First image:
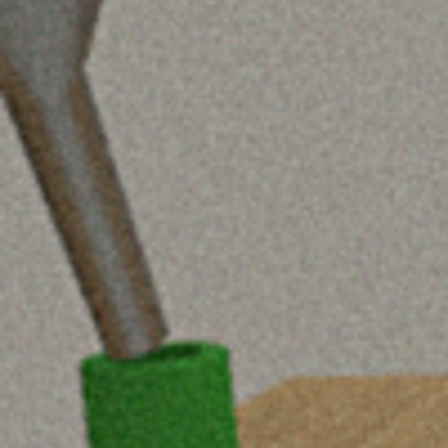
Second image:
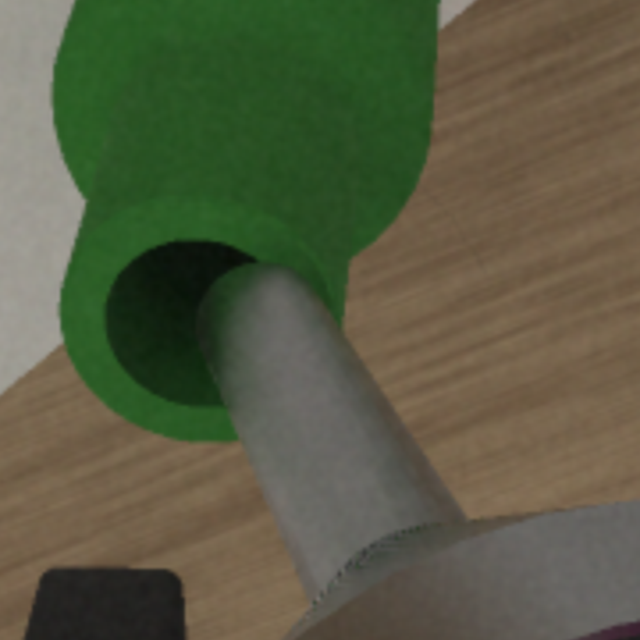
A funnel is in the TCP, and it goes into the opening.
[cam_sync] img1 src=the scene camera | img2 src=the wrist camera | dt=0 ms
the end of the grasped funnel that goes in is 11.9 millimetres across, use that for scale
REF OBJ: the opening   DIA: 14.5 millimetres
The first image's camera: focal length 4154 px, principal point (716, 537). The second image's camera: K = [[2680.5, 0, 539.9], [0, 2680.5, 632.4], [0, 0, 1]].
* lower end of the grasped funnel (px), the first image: (137, 341)
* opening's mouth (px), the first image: (153, 354)
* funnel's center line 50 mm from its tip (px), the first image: (19, 16)
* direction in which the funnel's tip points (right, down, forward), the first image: [0.25, 0.85, 0.45]
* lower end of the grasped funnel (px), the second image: (258, 320)
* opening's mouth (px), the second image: (200, 325)
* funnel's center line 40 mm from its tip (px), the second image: (412, 605)
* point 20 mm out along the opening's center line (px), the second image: (172, 464)
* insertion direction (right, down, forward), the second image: [-0.01, -0.58, 0.82]
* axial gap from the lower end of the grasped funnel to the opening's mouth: 2.8 mm
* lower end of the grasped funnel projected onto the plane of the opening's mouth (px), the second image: (261, 302)
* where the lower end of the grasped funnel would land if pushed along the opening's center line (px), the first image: (139, 361)

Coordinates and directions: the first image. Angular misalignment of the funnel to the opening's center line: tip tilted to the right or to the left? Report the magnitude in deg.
right, 13 degrees

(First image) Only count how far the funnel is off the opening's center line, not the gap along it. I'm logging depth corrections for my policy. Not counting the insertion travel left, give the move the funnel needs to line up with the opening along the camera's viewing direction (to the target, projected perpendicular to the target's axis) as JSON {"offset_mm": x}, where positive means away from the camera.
{"offset_mm": 4.7}

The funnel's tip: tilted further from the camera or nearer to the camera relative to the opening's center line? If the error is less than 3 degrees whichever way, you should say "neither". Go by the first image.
further

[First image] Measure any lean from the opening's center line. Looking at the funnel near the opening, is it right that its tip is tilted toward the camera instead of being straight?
No
